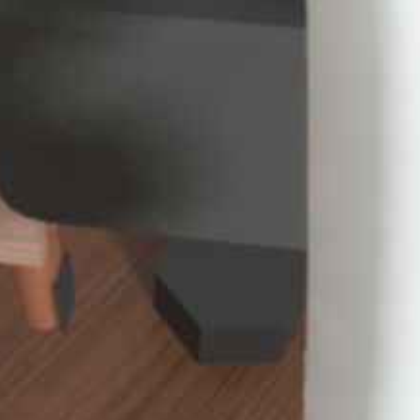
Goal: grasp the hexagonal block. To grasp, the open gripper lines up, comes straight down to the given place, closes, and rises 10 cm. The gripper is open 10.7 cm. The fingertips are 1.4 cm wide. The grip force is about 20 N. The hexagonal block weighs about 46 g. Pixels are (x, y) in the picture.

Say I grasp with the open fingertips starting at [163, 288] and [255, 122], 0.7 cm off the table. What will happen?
A finger hits the hexagonal block on the way in.
